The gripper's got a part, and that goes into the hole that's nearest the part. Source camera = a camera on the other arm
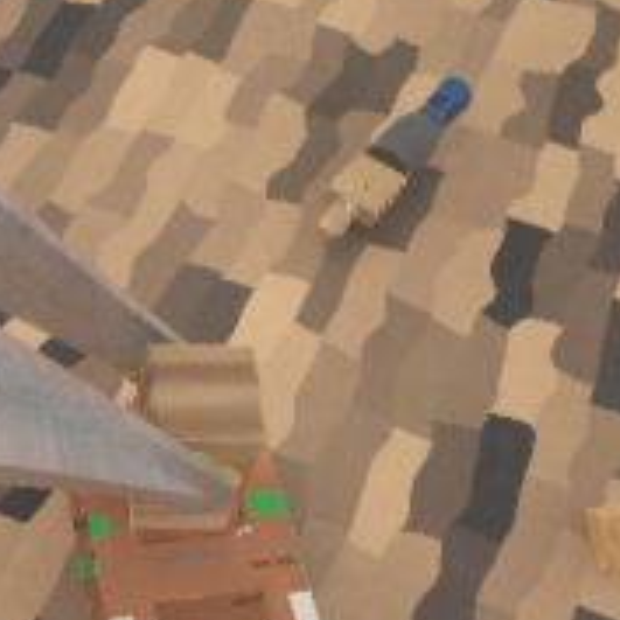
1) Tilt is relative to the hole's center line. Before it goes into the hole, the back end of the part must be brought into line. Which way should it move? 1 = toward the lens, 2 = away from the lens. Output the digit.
2

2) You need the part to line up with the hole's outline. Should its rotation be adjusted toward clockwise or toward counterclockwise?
It should be adjusted toward counterclockwise.

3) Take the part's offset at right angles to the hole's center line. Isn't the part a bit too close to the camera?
Yes

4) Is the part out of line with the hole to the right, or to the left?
left

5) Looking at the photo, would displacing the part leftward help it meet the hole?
No

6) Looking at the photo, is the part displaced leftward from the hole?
Yes

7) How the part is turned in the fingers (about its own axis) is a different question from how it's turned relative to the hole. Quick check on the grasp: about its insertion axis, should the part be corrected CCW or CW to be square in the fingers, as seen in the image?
CCW
